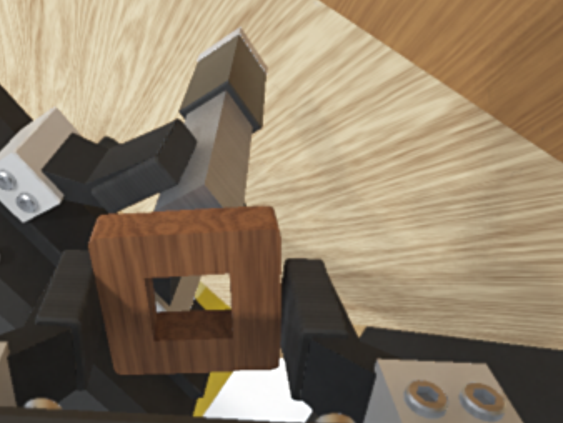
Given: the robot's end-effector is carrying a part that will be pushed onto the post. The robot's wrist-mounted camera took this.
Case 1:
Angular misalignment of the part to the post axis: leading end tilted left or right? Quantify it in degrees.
6° left

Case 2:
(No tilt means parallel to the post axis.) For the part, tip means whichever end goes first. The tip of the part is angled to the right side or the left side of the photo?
It is angled to the left side.

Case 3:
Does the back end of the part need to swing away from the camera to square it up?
Yes

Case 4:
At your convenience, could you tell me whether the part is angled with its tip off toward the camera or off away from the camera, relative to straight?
Away

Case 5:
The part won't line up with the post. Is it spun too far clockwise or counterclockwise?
It's spun 31° too far clockwise.

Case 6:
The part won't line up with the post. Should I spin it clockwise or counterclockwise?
Spin it 31° counterclockwise.

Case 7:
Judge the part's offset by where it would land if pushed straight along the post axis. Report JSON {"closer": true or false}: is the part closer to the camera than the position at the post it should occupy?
{"closer": false}

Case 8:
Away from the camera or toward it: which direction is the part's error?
Away from the camera.

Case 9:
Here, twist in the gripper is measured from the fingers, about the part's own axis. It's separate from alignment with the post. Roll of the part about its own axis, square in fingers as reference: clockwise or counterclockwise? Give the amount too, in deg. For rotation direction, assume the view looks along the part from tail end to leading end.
6° counterclockwise
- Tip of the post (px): (196, 221)
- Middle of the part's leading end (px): (190, 280)
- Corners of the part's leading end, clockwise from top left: (95, 214), (275, 204), (275, 339), (121, 344)
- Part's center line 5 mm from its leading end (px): (190, 295)
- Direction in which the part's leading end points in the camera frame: [0.06, -0.48, 0.88]
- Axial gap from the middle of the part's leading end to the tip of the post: 4.6 mm
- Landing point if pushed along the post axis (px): (193, 267)
